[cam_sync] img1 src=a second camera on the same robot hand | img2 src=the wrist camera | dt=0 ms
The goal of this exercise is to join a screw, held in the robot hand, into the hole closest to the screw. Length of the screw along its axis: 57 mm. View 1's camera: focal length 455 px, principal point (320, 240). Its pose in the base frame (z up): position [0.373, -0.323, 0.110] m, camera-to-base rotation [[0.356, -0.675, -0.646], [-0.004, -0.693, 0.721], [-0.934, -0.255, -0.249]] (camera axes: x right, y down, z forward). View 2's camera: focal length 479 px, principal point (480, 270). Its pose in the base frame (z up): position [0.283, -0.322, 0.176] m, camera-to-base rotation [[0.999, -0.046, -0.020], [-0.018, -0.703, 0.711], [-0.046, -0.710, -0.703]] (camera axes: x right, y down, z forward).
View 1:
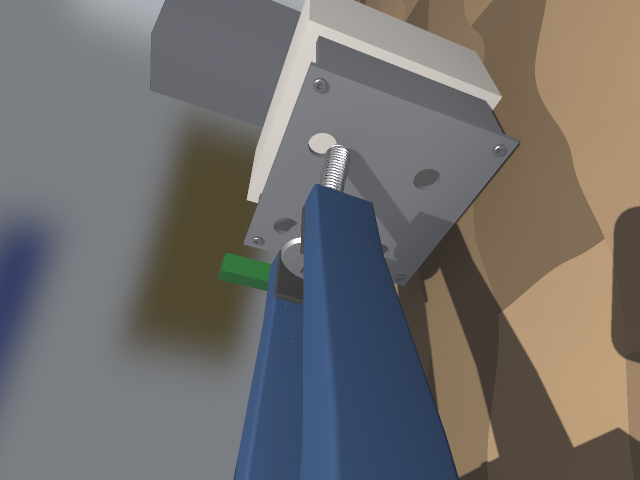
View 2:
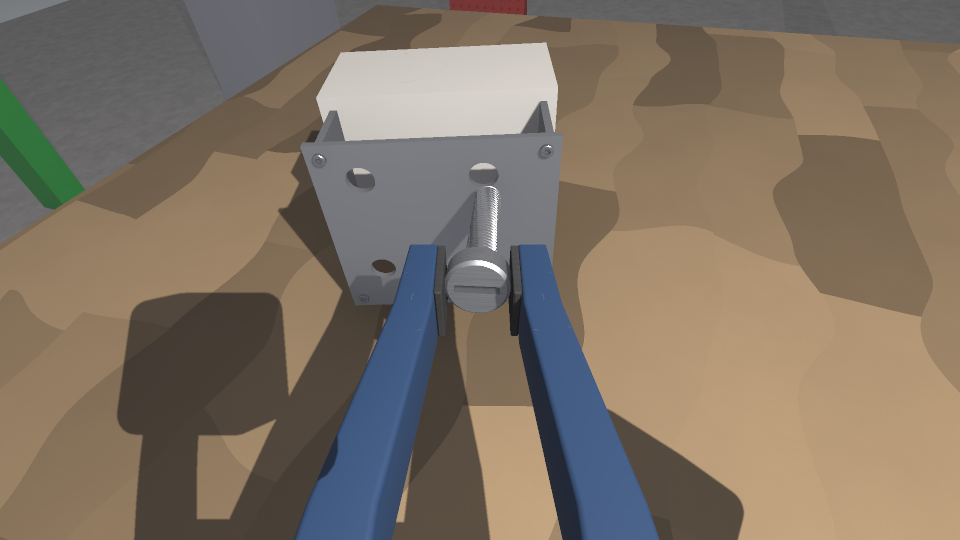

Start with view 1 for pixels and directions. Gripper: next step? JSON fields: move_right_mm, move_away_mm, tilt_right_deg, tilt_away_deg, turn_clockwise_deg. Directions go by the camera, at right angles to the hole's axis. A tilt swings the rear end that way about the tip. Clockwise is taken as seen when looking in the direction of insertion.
{"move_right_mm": -6.2, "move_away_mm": -1.1, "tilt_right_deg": 10, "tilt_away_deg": 0, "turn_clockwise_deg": 0}
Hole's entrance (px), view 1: (322, 145)
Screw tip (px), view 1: (338, 154)
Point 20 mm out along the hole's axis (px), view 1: (322, 176)
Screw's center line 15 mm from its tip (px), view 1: (332, 177)
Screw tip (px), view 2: (487, 196)
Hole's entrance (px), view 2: (483, 175)
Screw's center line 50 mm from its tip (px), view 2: (478, 274)
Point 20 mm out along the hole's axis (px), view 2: (483, 208)
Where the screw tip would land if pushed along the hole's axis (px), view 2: (487, 189)
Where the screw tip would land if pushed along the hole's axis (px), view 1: (338, 147)
